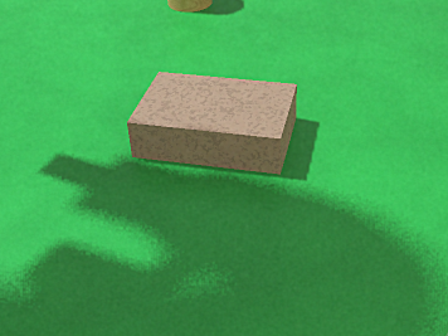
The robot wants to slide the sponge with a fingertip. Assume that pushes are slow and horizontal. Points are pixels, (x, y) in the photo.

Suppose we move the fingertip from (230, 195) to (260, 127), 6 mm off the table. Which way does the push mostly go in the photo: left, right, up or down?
up

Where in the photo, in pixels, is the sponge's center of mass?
(216, 120)

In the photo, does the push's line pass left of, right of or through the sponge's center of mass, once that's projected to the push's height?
Right of it

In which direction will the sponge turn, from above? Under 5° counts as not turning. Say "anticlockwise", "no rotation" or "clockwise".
anticlockwise
